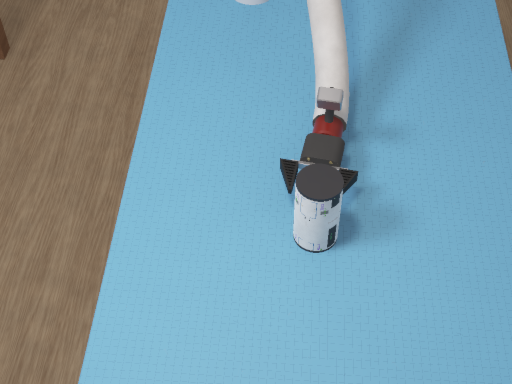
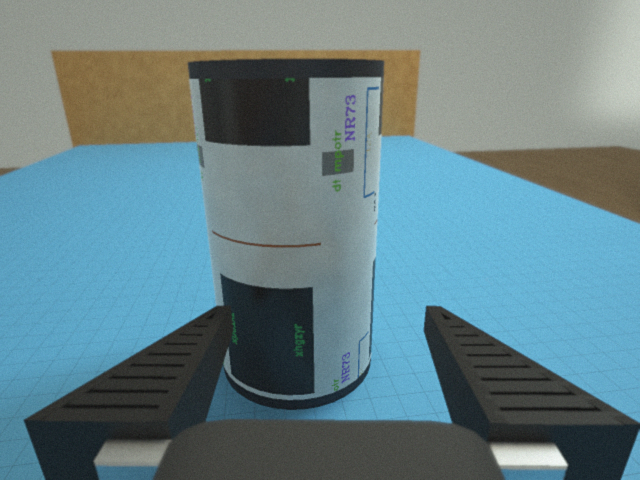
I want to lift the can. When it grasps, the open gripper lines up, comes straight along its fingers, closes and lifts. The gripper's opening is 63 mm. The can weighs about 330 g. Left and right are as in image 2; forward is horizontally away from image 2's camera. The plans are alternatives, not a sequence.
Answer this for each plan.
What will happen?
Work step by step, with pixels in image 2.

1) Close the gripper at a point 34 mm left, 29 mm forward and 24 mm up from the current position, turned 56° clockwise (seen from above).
Open fingertips: (205, 201) and (272, 248)
Their height above the table: 68 mm
Way in: clear.
The fingers overlap it by 10 mm from their tips.
They meet a corner or a slope.
That's too steep for friction to hold.
Answer: It slips out as the fingers close.

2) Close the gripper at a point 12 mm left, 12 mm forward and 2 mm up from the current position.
Open fingertips: (204, 294) and (382, 295)
Their height above the table: 46 mm
Way in: clear.
The fingers overlap it by 7 mm from their tips.
They meet a corner or a slope.
That's too steep for friction to hold.
Answer: It slips out as the fingers close.
